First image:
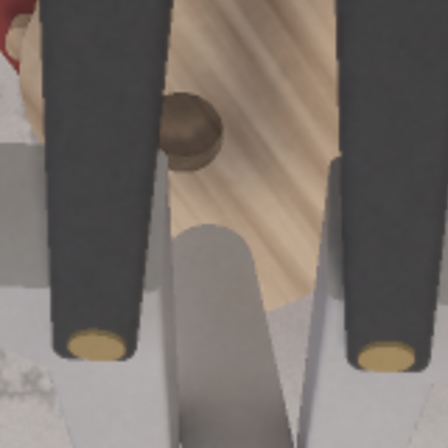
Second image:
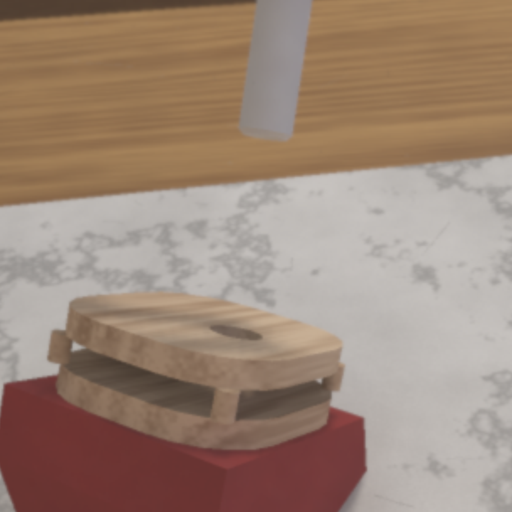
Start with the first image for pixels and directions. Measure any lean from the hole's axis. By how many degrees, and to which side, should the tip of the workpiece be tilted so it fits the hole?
6° to the right
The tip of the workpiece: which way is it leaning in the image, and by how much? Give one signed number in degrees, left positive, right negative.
6°
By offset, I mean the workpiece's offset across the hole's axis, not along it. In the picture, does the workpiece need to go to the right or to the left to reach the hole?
It needs to go to the left.
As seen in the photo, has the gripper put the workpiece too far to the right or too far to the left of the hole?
It has put it too far to the right.
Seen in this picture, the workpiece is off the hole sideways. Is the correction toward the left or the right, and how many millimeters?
Toward the left, 5.2 mm
